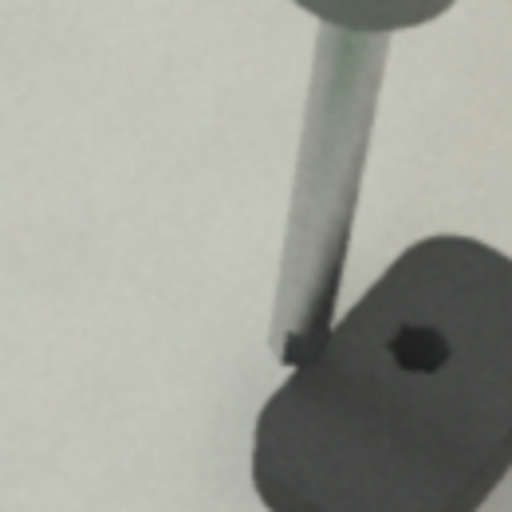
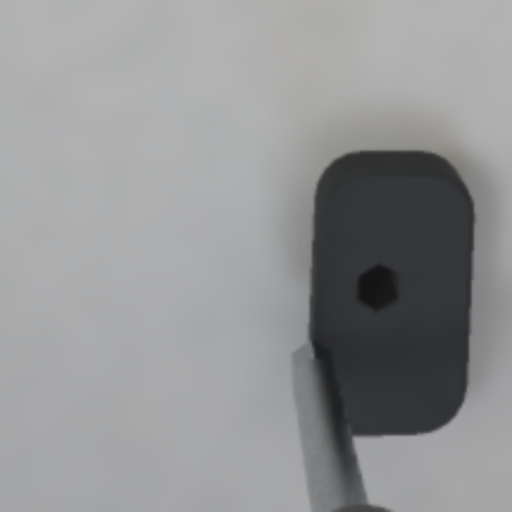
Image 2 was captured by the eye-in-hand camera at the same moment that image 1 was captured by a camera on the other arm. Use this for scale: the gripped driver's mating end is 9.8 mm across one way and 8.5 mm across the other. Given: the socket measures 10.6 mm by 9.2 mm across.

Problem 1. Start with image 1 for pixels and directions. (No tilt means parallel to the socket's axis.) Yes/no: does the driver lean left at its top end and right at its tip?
no

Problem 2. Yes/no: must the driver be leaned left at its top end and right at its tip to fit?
yes

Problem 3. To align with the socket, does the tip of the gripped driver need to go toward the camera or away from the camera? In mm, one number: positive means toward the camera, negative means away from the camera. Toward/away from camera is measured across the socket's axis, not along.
-6.1

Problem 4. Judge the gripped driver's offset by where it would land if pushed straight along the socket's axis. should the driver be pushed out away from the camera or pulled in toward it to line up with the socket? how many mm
pushed out away from the camera, 6.1 mm

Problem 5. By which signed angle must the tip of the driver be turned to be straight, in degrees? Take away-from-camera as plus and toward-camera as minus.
+4°

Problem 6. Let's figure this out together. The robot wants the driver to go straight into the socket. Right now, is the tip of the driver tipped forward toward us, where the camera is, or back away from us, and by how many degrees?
Forward toward us, 4 degrees.
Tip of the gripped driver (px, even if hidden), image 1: [296, 349]
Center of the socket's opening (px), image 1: [420, 347]
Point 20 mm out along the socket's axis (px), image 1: [435, 275]
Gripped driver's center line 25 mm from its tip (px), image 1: [314, 248]
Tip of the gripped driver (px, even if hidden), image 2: [311, 361]
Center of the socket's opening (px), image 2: [379, 288]
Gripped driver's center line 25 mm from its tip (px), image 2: [321, 416]
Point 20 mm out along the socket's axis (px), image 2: [392, 331]
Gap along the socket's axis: 2.8 mm
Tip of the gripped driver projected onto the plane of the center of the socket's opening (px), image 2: [310, 355]
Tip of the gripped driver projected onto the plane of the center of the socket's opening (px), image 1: [295, 358]

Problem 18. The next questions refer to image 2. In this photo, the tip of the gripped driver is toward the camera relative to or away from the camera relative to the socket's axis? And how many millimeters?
10.4 mm away

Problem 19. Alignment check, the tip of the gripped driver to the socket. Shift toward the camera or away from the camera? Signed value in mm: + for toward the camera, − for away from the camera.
10.4
